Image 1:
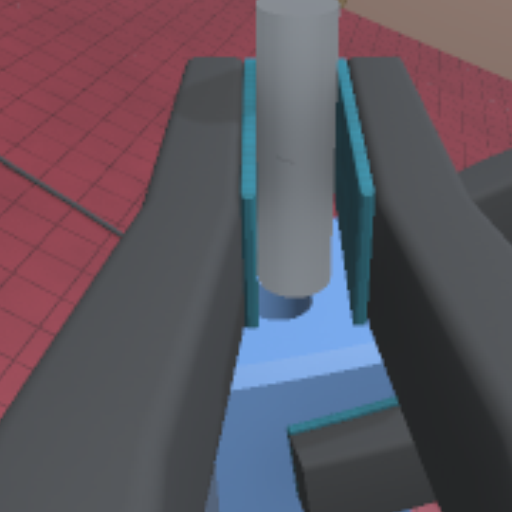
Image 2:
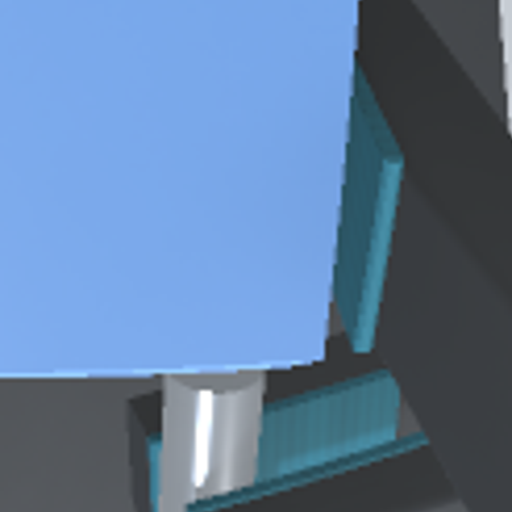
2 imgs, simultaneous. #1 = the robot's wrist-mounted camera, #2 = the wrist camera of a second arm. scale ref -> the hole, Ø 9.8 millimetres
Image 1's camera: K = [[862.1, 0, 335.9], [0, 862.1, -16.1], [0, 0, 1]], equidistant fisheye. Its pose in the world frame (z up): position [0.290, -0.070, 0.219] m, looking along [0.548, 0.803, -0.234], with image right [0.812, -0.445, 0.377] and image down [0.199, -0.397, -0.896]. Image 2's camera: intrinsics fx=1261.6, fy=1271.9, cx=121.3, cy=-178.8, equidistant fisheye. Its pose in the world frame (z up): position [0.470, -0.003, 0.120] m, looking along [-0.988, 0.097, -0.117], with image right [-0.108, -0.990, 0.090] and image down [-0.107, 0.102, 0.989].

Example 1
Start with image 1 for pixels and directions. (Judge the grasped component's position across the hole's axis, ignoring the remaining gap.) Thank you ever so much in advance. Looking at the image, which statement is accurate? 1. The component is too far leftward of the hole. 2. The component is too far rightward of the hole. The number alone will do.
2

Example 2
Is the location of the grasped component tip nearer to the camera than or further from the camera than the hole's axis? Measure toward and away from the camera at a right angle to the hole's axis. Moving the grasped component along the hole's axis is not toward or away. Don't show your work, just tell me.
Nearer

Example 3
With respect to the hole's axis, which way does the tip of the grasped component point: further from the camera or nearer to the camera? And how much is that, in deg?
0°
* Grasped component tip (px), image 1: [294, 275]
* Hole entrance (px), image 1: [278, 298]
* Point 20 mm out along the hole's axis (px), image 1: [278, 183]
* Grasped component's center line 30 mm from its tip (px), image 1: [296, 65]
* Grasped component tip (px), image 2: [215, 363]
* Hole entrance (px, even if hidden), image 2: [104, 267]
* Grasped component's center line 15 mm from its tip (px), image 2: [207, 477]
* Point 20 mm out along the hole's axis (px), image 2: [102, 436]
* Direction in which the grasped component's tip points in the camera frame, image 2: [0.02, -0.97, -0.22]
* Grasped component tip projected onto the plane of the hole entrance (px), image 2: [222, 259]
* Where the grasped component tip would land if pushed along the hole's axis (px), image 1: [294, 343]
